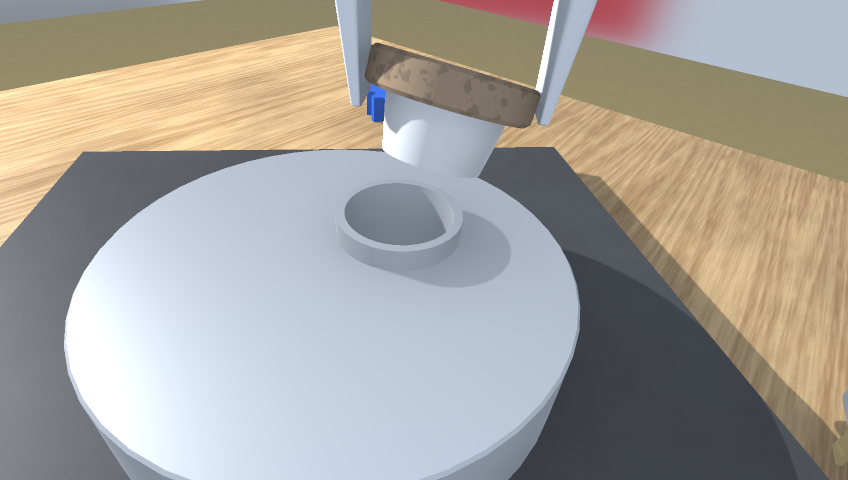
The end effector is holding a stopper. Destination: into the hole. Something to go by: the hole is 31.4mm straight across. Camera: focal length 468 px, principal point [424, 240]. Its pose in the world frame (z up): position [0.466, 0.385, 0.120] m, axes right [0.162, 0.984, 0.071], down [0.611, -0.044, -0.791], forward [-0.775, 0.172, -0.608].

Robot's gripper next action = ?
Swing the stopper's upper end 11 deg left and 17 deg to the near side, pivoting on its bottom. Shift the stopper 7.6 mm left. Then slide it straight in.
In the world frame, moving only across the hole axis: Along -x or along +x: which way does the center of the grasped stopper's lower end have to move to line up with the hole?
-x
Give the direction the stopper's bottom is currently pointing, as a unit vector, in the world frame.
[0.24, -0.25, -0.94]
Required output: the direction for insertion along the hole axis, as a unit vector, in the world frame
[0.00, 0.00, -1.00]
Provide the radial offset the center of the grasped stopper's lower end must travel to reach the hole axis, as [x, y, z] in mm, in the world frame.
[-1.7, -7.4, 0.0]
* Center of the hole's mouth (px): [399, 211]
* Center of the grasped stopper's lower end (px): [431, 160]
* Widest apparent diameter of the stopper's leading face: 101 px
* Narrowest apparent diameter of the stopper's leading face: 19 px
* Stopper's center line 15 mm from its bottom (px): [447, 103]
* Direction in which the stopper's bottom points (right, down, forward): [-0.27, 0.90, 0.34]
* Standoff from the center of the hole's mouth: 17.1 mm
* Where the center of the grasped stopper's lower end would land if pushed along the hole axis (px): [426, 213]
